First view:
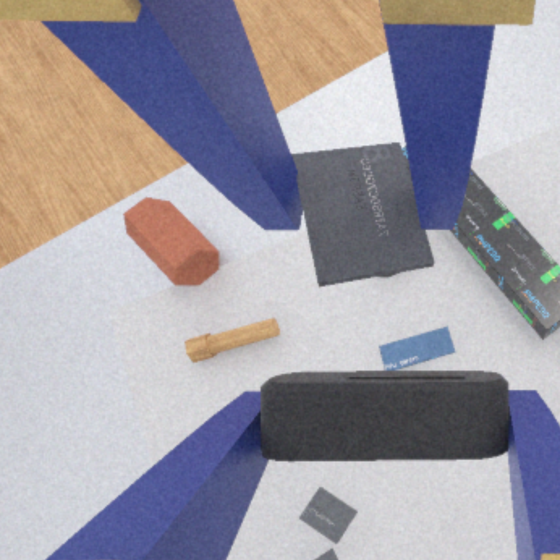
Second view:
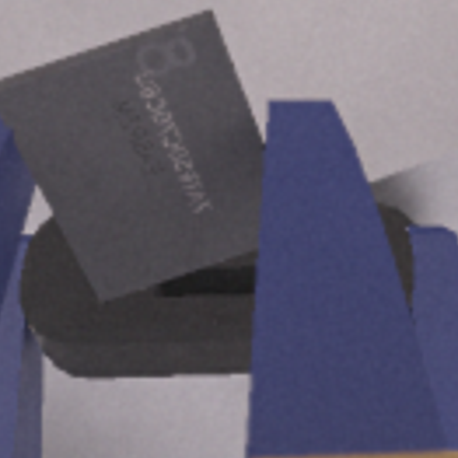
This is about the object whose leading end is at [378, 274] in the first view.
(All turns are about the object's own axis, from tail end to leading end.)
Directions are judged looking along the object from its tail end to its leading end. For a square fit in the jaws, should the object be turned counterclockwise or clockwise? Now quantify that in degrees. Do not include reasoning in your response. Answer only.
Clockwise, 9.1 deg
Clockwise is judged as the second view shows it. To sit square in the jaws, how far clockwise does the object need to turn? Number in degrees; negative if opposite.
9.1
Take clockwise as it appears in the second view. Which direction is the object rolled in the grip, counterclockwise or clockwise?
Counterclockwise
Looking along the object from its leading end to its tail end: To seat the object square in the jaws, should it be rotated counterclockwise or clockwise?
Counterclockwise
